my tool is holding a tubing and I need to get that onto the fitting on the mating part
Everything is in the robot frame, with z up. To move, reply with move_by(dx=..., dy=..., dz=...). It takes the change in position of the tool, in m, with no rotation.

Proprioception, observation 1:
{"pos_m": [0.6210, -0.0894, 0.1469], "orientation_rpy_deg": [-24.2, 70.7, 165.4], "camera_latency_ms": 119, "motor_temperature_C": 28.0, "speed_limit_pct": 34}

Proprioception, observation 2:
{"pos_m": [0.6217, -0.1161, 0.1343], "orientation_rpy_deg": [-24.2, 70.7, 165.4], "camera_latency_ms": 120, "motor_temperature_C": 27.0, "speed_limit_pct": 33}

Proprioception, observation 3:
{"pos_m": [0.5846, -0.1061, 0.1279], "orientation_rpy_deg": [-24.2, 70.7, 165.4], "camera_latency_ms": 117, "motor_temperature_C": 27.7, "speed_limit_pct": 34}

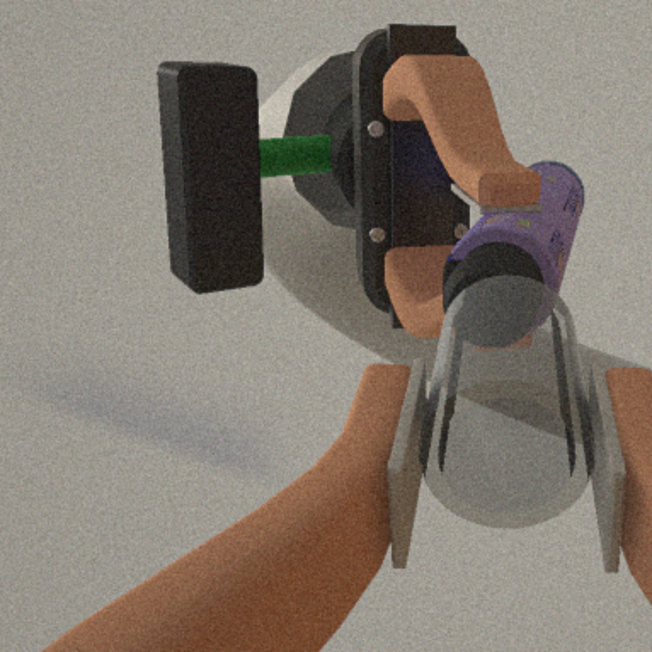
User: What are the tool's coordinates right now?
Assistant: [0.5846, -0.1061, 0.1279]
